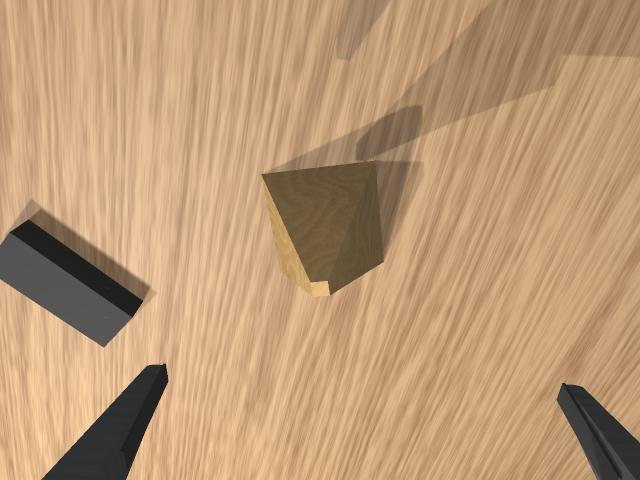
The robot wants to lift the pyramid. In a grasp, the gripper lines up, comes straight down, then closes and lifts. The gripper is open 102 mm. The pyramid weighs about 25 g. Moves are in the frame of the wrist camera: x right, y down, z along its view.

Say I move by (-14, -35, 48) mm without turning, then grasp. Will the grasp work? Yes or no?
Yes

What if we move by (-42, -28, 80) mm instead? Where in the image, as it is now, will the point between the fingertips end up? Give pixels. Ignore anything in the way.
(247, 259)

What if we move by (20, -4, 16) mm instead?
(423, 353)

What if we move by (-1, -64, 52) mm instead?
(345, 167)
